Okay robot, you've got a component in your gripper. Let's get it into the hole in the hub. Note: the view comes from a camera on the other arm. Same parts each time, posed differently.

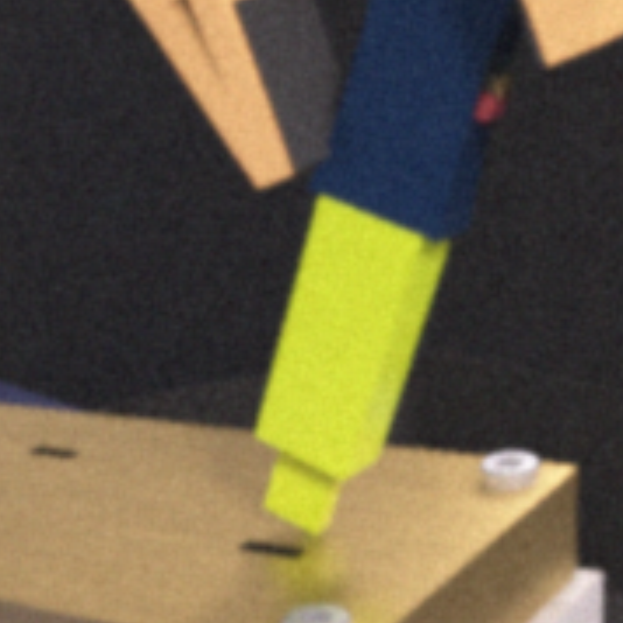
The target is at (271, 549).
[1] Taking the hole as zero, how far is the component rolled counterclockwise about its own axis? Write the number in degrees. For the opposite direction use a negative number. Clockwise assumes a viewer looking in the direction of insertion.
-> 0
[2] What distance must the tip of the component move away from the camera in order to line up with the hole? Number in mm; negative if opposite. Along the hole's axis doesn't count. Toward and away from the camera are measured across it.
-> -5.1
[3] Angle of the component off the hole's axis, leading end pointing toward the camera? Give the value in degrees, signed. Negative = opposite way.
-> -10
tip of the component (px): (295, 517)

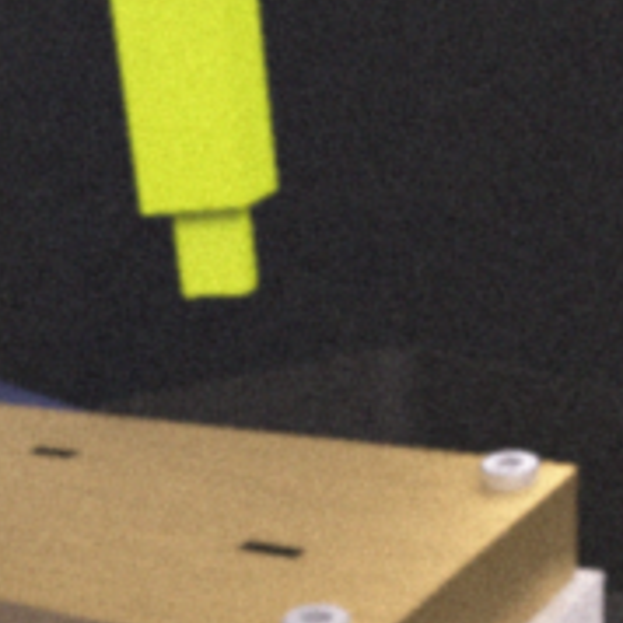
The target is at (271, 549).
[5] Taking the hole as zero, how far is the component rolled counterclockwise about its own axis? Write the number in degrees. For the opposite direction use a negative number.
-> 8
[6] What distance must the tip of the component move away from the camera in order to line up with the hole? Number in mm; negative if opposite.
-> -1.9
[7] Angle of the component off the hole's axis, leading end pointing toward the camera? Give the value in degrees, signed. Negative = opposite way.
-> 1
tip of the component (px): (220, 291)

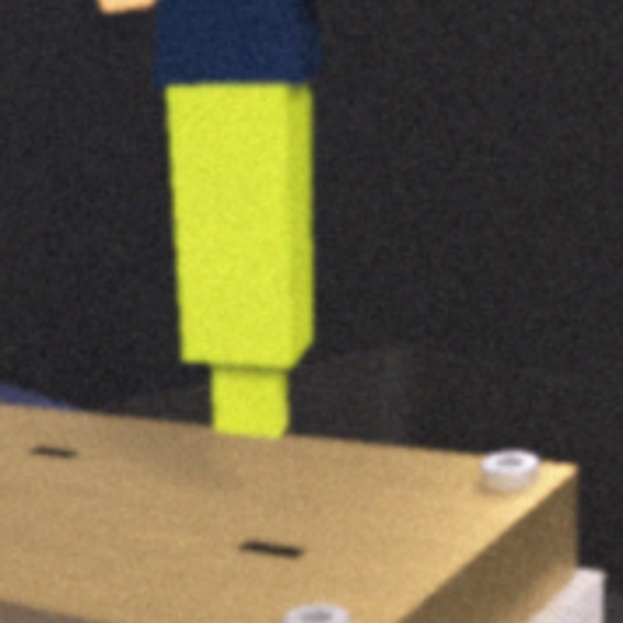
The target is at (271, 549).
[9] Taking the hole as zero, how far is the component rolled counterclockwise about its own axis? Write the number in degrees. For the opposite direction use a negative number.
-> 14
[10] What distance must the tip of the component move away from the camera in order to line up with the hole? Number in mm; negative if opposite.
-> -0.8
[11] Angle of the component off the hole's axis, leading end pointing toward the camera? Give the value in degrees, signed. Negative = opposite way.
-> -6
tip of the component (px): (251, 430)

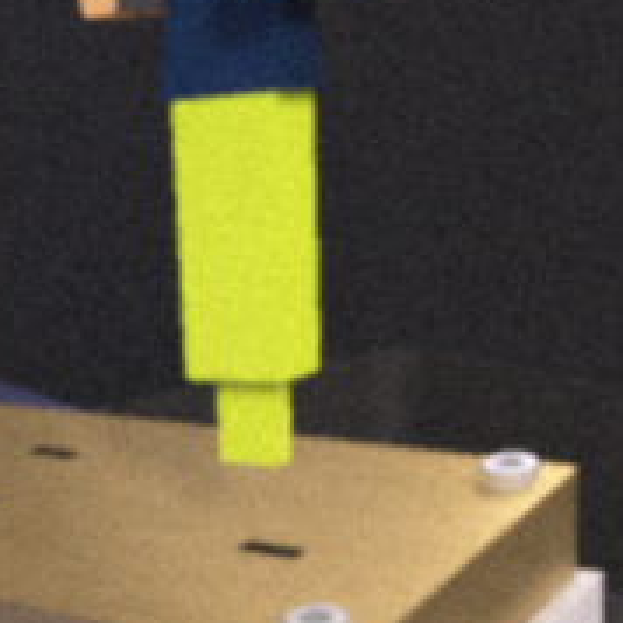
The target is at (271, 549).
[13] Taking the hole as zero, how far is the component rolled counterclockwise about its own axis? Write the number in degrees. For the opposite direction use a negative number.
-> 1
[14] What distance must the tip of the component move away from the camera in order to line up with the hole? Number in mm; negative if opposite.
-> 2.3
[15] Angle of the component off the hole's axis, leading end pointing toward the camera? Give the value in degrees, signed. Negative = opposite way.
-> 7
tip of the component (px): (256, 461)

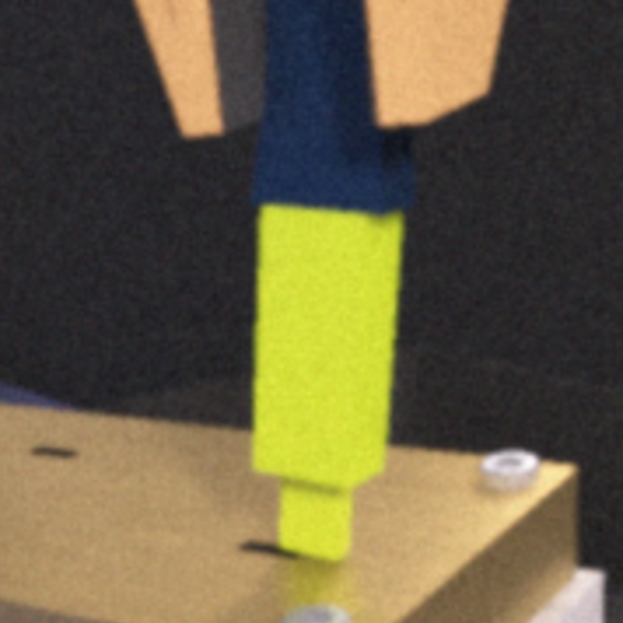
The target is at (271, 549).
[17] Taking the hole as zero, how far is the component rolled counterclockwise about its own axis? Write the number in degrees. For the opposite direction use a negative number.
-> 0
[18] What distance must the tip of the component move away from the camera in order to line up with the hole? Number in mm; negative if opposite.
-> 2.5
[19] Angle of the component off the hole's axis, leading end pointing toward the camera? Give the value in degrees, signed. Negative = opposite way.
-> 2
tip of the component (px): (313, 550)

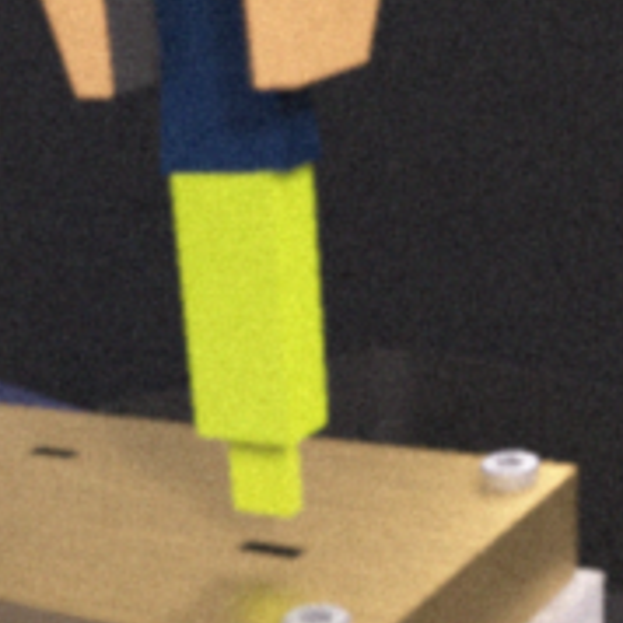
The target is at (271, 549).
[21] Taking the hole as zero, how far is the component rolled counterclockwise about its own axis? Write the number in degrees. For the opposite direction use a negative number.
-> 0
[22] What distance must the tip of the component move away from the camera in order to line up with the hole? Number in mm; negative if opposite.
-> 0.0
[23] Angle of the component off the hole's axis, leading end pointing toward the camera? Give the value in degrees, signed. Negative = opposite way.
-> 0
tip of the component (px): (268, 509)

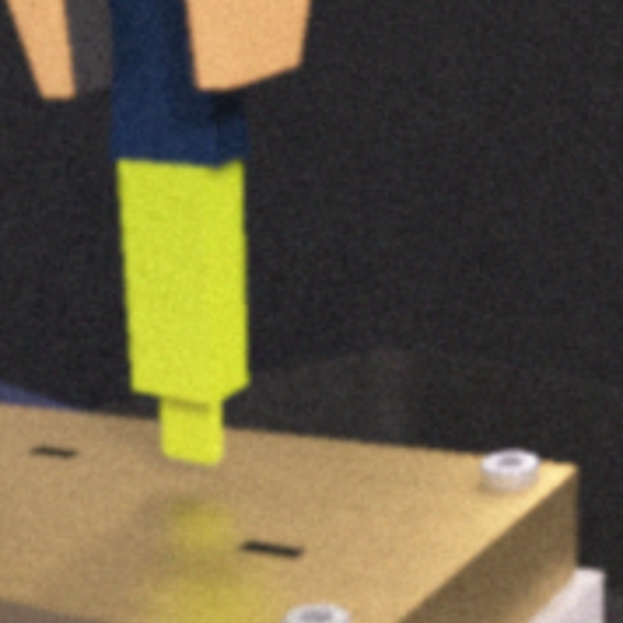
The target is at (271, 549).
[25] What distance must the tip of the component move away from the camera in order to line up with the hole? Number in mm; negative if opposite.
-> -23.9
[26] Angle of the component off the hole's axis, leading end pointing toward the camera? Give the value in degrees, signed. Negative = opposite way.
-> -4
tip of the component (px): (192, 456)

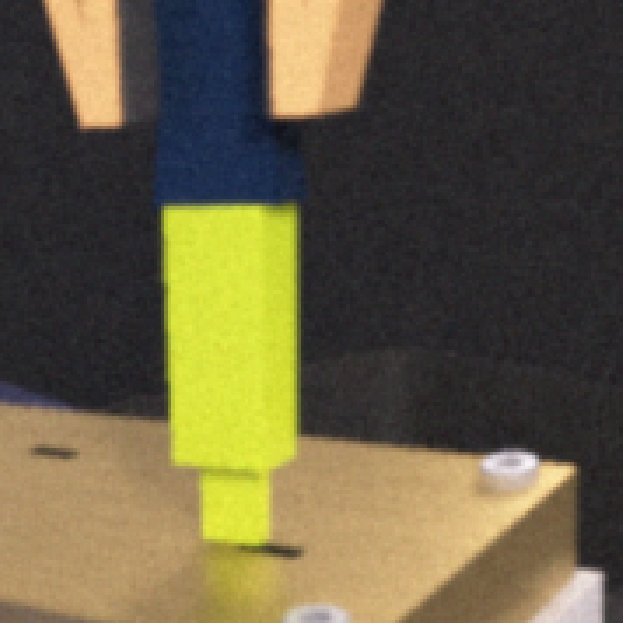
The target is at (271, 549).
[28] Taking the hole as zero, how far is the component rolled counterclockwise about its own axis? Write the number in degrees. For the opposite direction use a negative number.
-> 6
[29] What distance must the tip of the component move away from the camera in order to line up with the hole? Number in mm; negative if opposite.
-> -3.1
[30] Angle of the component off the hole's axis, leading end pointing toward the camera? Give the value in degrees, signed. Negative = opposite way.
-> 6
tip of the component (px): (236, 538)
